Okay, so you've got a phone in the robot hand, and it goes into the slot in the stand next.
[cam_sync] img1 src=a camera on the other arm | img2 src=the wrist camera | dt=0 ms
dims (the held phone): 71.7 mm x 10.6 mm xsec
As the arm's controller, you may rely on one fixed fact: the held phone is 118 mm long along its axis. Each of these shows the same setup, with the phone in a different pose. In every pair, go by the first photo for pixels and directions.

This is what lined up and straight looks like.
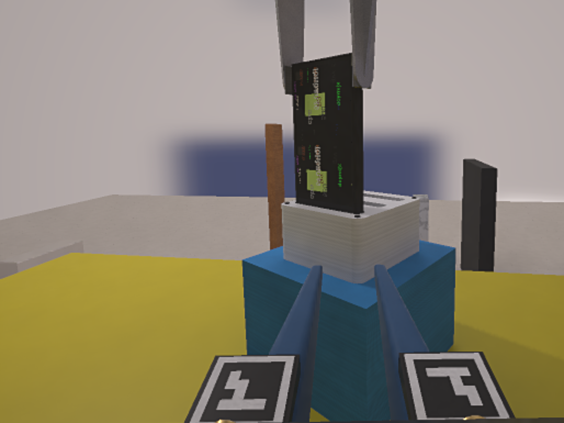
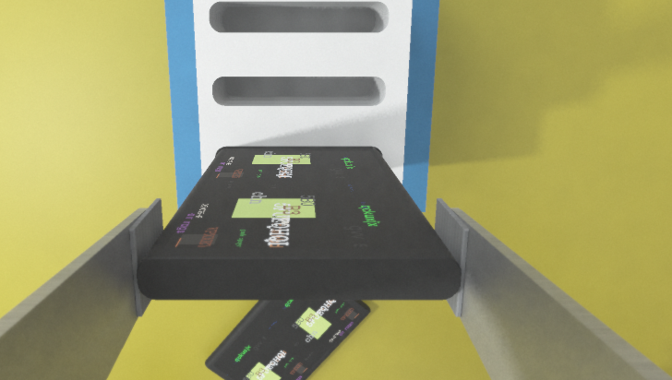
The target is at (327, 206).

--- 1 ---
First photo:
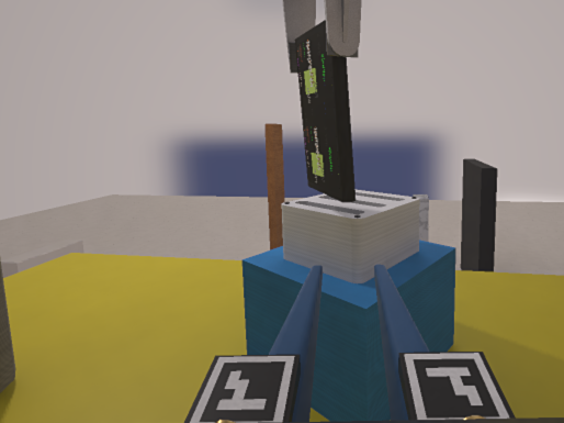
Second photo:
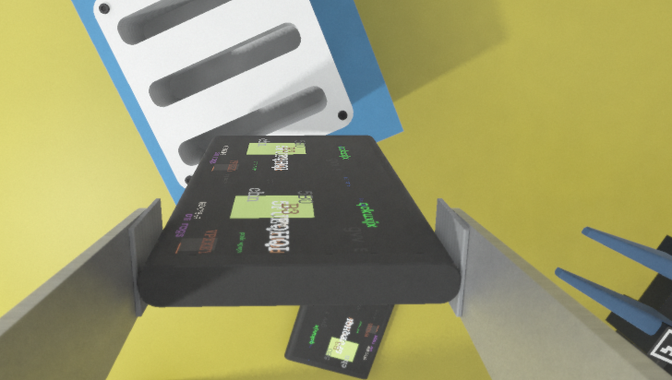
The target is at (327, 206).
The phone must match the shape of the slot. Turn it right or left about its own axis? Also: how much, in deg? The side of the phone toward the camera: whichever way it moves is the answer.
23 deg right

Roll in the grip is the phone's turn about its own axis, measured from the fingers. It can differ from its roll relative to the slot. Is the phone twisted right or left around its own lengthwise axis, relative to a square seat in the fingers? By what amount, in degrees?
0 deg

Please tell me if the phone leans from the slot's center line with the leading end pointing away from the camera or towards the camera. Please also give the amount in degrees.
3 deg away
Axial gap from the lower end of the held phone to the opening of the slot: 16 mm

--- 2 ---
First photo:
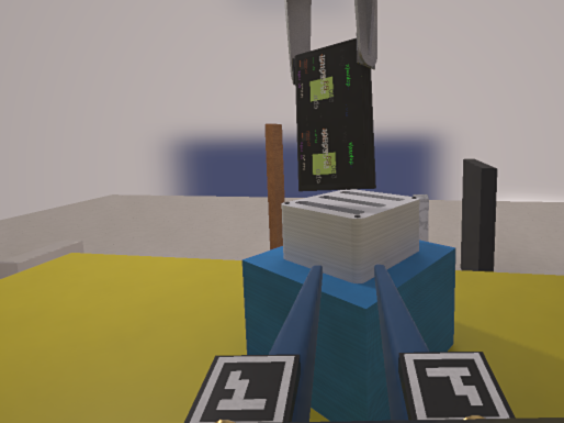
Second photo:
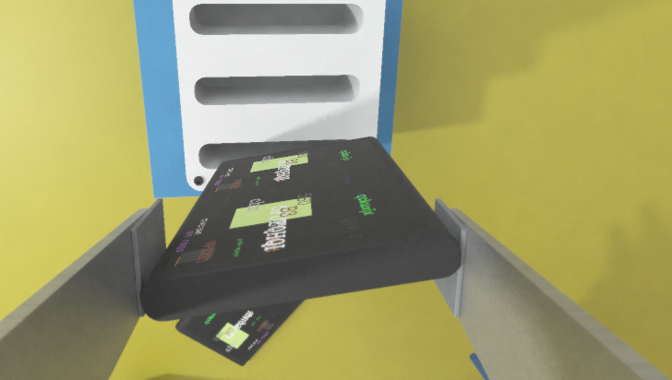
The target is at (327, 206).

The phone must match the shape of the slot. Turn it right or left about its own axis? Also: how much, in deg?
10 deg left

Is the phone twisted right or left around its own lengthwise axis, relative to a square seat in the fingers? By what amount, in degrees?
10 deg right

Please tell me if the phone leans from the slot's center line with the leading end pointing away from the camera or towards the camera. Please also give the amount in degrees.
10 deg towards
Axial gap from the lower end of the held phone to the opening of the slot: 15 mm

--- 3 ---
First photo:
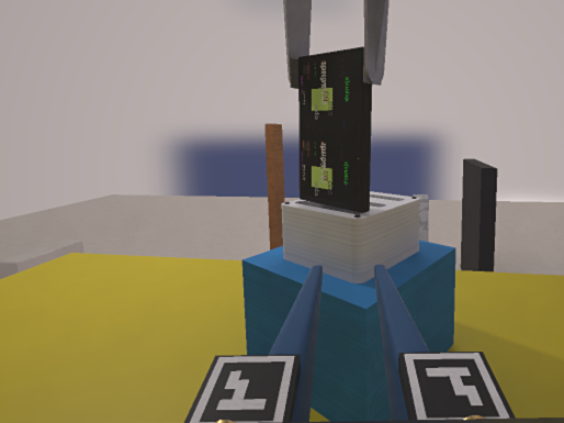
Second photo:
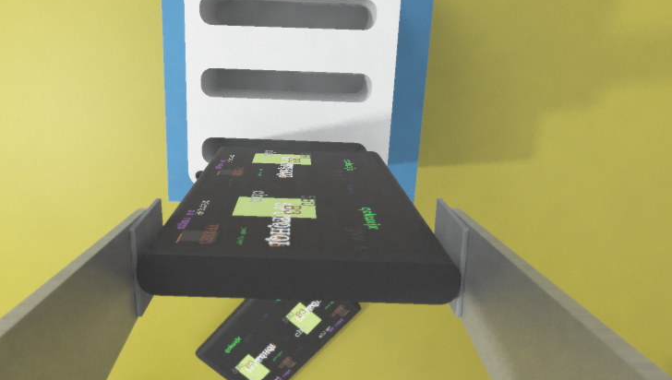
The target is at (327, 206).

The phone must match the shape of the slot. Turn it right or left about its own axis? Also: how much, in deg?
0 deg

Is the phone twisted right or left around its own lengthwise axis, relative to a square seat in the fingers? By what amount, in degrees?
2 deg left

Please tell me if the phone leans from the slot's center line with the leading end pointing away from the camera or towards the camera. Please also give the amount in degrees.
1 deg away
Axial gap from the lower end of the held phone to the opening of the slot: 3 mm

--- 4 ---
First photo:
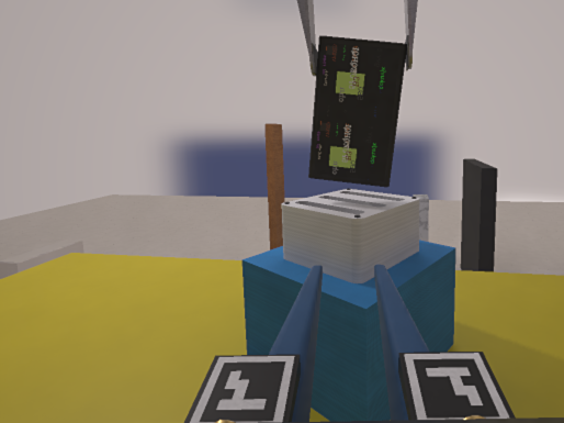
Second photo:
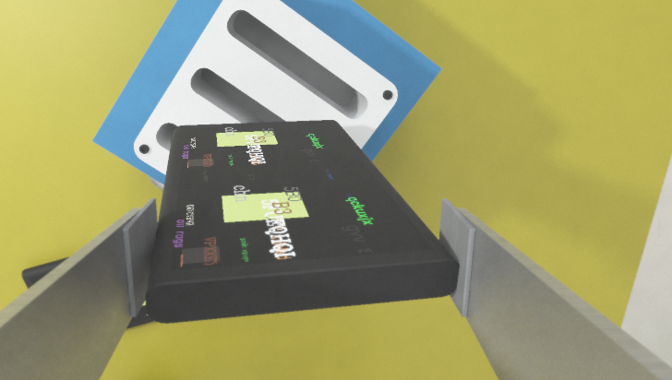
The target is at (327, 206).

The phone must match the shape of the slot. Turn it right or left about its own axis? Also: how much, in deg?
35 deg left

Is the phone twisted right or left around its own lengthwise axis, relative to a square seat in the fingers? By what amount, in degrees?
1 deg left

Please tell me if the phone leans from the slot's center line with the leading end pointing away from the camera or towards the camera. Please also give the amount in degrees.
6 deg away
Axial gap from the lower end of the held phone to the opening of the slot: 18 mm

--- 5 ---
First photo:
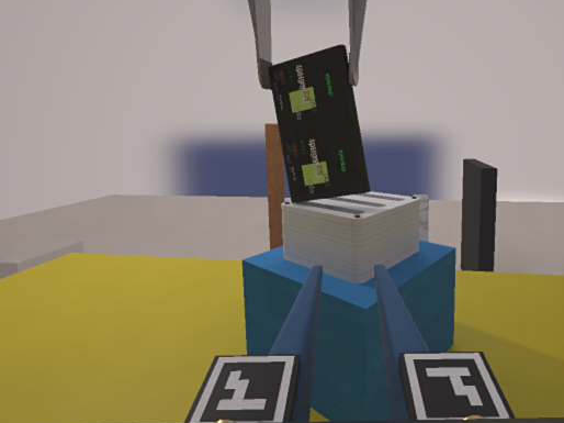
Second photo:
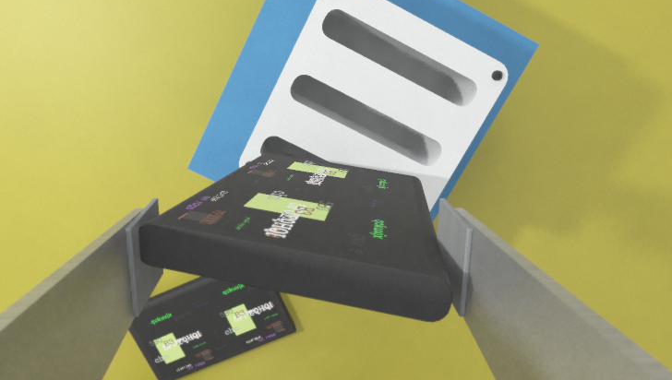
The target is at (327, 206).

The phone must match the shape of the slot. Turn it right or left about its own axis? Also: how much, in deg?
19 deg left

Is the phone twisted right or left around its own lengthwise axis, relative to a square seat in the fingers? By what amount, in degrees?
8 deg left

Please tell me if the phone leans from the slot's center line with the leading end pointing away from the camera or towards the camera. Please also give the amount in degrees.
6 deg towards
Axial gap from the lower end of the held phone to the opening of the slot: 7 mm
